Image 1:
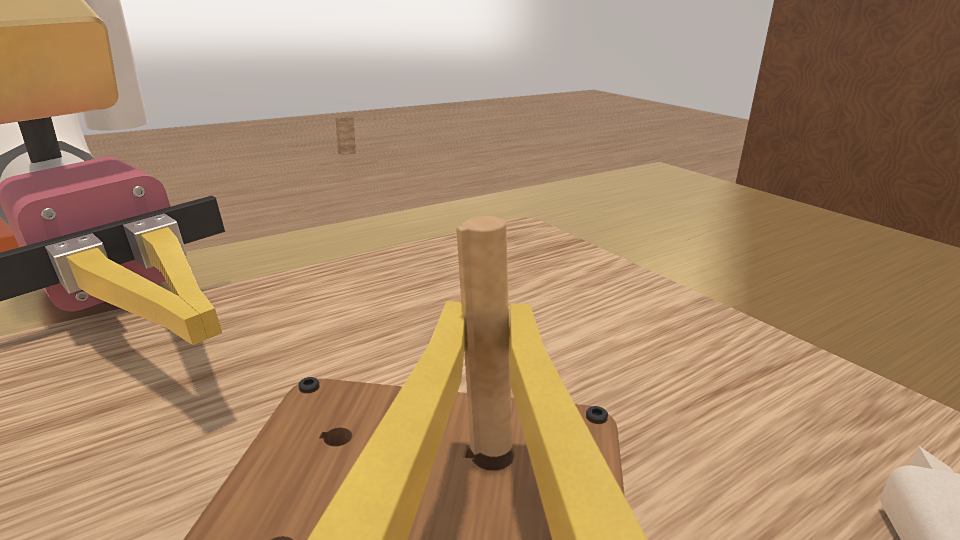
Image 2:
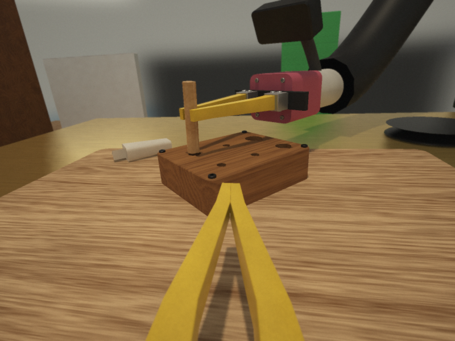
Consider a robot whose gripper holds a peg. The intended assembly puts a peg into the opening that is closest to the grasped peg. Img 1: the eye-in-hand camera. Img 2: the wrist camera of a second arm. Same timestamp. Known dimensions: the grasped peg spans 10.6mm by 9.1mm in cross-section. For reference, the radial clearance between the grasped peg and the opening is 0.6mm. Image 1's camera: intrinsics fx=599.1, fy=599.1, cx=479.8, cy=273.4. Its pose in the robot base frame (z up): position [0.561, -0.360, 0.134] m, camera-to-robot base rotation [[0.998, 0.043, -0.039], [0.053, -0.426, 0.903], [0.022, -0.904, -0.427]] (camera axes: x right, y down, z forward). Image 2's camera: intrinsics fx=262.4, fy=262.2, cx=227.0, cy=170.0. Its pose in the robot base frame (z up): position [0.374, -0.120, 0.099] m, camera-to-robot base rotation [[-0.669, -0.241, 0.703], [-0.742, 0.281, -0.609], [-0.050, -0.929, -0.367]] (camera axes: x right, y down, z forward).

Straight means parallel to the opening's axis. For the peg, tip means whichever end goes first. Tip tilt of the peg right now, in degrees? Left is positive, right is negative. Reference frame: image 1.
-3.8°

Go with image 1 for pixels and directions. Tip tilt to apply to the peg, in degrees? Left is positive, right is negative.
+3.8°

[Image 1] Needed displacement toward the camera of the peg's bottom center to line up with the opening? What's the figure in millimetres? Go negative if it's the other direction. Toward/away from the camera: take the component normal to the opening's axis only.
1.5

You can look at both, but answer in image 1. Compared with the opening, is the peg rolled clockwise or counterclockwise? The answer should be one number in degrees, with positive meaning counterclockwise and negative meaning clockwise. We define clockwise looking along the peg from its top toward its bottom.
34.0

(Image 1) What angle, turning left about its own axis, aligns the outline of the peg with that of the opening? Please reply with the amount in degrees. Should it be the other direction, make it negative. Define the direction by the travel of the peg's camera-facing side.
34.0
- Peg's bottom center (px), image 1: (494, 444)
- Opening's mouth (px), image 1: (492, 454)
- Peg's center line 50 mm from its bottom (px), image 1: (486, 262)
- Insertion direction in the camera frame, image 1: [-0.02, 0.90, 0.43]
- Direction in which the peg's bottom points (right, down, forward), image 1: [0.04, 0.91, 0.42]
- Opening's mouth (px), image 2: (194, 153)
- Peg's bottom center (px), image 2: (192, 151)
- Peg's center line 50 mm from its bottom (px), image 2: (188, 93)
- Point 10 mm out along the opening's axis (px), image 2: (193, 142)
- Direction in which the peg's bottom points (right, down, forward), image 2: [0.01, 0.91, 0.42]
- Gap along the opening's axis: 1.8 mm
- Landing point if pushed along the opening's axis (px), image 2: (193, 153)
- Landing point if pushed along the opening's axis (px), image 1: (494, 450)

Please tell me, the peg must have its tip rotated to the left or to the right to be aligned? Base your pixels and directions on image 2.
To the right.

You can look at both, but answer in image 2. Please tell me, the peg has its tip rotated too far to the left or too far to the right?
Too far to the left.
